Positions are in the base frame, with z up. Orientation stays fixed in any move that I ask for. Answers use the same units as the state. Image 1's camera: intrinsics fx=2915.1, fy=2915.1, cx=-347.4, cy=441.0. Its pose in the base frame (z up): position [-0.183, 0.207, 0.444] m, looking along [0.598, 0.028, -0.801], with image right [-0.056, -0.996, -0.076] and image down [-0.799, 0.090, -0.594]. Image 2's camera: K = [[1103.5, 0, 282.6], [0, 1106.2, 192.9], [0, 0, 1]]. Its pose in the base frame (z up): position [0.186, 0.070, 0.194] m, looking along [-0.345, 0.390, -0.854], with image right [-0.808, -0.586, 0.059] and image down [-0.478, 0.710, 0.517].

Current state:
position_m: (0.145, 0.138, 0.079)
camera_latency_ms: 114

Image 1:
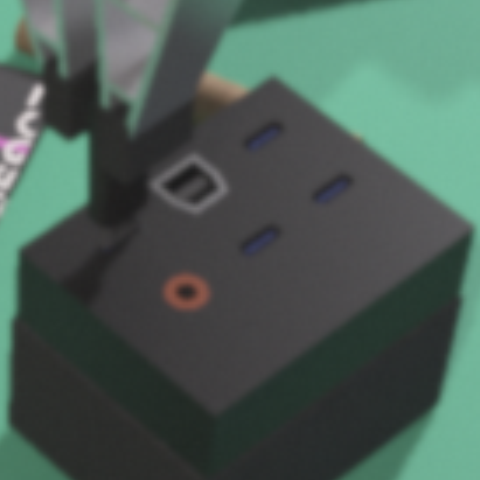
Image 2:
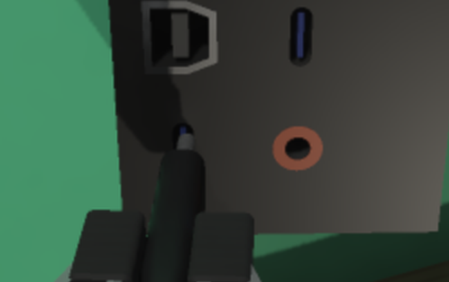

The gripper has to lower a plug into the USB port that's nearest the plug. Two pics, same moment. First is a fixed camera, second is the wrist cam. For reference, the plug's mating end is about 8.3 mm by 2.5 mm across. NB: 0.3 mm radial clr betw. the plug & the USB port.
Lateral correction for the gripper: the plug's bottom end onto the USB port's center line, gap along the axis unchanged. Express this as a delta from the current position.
(0.001, 0.000, 0.000)
